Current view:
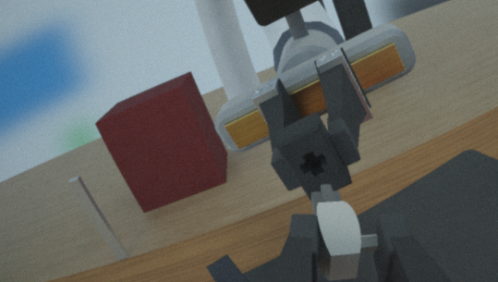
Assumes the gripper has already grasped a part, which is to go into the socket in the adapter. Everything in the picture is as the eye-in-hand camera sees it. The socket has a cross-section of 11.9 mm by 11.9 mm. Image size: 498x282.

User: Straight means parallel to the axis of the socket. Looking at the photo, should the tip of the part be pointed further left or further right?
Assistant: It should be pointed further right.

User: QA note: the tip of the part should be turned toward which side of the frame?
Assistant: Right

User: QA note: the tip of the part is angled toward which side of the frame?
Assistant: Left

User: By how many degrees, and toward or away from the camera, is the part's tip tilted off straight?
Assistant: 3 degrees, toward the camera.

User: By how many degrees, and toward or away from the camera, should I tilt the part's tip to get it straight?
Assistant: 3 degrees, away from the camera.

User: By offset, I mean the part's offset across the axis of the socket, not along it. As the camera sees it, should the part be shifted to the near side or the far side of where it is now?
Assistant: the far side

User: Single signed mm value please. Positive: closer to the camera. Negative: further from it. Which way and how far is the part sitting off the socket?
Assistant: 1.2

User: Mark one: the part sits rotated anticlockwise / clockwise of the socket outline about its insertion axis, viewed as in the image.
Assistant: clockwise

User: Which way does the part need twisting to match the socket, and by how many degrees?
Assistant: Counterclockwise, 28°

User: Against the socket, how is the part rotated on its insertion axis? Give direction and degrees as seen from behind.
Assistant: Clockwise 28°

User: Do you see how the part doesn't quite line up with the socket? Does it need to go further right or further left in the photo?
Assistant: It needs to go further left.
